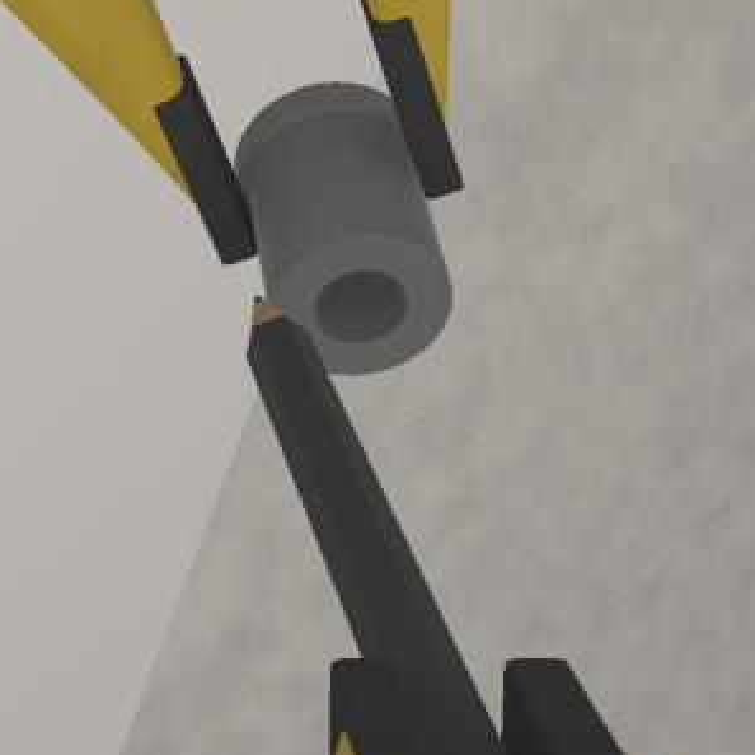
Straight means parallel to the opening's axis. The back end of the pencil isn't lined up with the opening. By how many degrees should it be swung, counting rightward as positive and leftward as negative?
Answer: -6.7°

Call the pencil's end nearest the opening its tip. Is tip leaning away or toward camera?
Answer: away

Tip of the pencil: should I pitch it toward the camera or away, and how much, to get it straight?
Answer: Toward, 13.7°

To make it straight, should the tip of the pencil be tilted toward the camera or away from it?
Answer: The tip should be tilted 13.7° toward the camera.

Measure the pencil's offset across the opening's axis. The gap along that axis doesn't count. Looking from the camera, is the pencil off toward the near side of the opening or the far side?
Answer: Near side

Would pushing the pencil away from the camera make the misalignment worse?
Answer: No

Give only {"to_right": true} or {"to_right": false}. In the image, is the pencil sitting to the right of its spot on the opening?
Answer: {"to_right": false}
